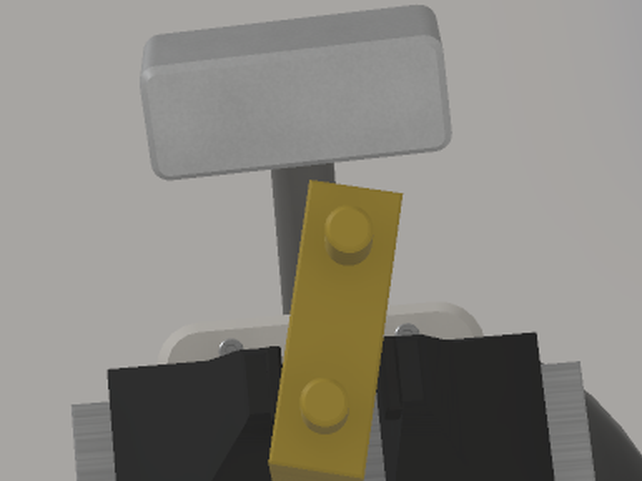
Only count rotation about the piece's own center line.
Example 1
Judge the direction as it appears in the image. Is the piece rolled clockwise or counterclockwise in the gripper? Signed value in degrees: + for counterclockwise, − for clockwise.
-13.8

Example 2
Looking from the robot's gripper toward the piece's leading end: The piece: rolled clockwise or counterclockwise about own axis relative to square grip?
counterclockwise

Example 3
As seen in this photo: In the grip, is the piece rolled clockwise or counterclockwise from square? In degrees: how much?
clockwise, 13.8 deg

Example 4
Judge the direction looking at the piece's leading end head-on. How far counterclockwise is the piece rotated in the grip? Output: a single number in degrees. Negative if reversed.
-13.8
